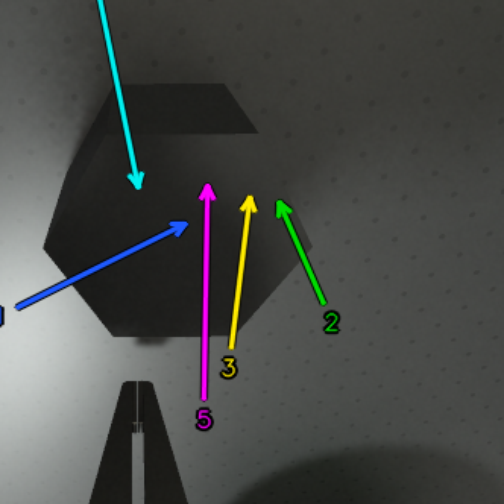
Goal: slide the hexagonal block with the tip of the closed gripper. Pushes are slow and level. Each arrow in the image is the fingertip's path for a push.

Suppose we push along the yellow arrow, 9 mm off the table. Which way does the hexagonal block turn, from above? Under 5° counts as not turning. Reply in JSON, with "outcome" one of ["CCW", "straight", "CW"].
{"outcome": "CCW"}
